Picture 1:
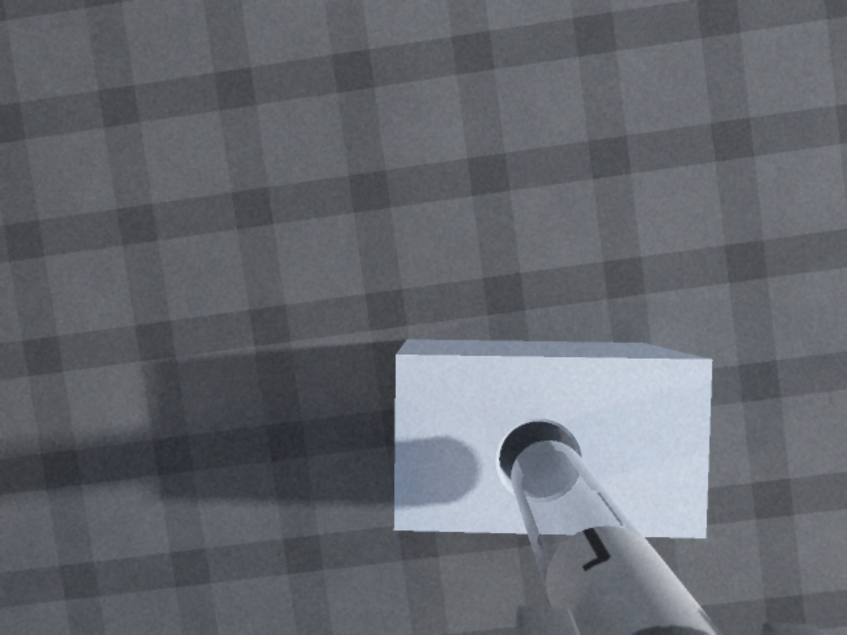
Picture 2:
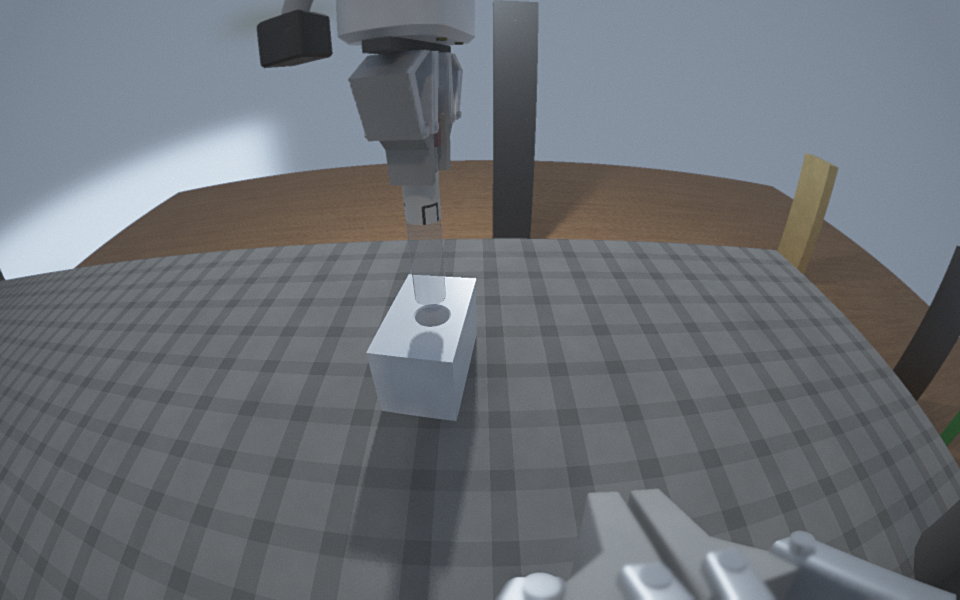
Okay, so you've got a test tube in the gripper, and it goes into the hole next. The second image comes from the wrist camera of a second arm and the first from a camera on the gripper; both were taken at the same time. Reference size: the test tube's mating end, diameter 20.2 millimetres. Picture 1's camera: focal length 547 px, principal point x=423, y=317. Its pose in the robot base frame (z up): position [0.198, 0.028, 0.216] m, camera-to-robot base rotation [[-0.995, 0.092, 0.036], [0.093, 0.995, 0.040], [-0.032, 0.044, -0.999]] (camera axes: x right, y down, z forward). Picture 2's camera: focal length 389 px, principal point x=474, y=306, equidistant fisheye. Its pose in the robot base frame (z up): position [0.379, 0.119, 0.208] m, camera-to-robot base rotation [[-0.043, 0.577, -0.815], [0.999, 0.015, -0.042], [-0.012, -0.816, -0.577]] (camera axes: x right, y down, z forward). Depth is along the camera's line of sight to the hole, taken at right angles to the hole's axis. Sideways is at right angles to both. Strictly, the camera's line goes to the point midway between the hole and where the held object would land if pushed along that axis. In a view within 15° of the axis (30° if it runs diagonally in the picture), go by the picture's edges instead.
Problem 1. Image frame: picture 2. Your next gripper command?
It's lined up and straight, so guide it straight in.
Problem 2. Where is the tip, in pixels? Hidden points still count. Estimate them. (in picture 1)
x=548, y=476
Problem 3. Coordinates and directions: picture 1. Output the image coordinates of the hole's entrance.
x=538, y=460
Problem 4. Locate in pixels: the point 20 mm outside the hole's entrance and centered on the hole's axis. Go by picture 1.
x=552, y=484
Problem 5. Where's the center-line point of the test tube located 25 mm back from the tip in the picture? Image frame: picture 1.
x=567, y=512
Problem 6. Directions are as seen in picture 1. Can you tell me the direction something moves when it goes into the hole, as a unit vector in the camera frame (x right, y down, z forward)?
[0.03, -0.04, 1.00]
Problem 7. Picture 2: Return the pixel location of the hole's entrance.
x=432, y=315
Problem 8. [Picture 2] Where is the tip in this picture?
x=430, y=297
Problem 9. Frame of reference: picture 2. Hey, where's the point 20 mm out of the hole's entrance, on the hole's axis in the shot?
x=429, y=289
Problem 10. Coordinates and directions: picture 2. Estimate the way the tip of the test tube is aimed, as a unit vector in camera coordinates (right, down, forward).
[0.02, 0.81, 0.59]
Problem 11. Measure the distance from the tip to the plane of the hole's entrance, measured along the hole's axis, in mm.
13.9
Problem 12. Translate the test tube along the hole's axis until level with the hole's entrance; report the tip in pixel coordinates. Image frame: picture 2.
x=432, y=315
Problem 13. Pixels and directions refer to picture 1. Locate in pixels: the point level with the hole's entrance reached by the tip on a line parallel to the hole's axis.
x=538, y=460
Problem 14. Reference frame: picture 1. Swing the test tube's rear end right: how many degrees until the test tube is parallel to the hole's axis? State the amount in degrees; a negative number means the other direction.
1
